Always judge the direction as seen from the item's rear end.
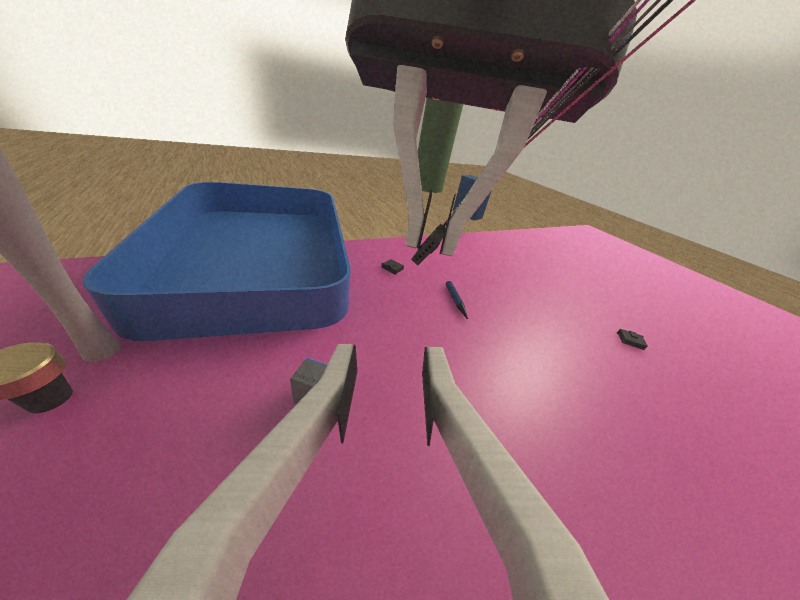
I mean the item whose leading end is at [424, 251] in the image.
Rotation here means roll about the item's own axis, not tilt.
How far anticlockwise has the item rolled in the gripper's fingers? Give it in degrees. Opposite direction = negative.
28
